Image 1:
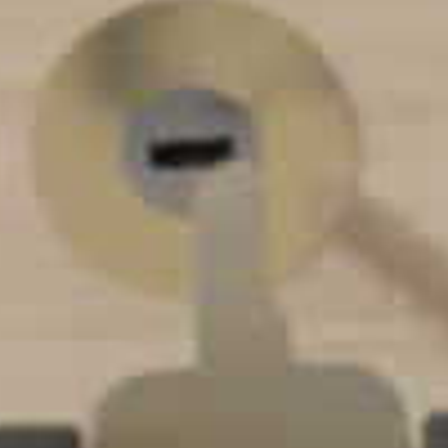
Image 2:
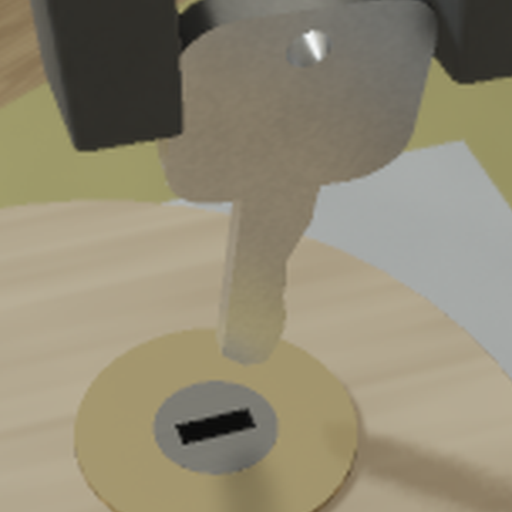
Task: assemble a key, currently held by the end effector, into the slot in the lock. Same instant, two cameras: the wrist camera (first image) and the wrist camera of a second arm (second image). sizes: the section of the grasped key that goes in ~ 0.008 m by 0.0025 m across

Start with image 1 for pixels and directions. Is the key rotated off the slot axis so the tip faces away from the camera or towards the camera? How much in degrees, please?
12° towards
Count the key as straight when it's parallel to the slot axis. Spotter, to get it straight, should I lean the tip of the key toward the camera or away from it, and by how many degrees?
Away from the camera, 12°
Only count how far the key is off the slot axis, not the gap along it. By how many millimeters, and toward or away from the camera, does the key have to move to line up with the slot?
1.5 mm away from the camera.
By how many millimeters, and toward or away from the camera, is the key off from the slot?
1.5 mm toward the camera.
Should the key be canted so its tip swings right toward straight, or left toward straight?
Right
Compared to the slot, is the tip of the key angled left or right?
Left.
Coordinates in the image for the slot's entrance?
[192, 153]
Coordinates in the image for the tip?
[238, 173]
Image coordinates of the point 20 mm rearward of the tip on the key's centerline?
[244, 305]
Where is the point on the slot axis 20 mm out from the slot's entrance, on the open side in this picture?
[187, 235]
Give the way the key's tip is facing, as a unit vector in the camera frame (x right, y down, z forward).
[-0.09, -0.46, 0.88]
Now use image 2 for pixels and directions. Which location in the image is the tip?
[252, 354]
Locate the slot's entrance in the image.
[215, 426]
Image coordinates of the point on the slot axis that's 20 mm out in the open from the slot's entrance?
[215, 295]
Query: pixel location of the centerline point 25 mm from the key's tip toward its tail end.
[274, 210]
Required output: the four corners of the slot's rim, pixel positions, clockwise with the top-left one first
[175, 425], [247, 408], [256, 427], [183, 445]
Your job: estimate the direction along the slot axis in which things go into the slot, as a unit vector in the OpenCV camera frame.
[0.00, 0.72, 0.70]
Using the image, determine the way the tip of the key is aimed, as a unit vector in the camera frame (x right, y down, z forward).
[-0.07, 0.57, 0.82]
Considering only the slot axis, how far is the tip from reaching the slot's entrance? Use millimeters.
8.9 mm
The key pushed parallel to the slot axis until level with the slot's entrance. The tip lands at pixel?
[251, 410]
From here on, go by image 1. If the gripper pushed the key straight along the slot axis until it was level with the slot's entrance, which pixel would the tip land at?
[238, 140]
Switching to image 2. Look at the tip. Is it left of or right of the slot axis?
Right
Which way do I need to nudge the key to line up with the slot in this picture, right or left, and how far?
Left, 4.0 mm
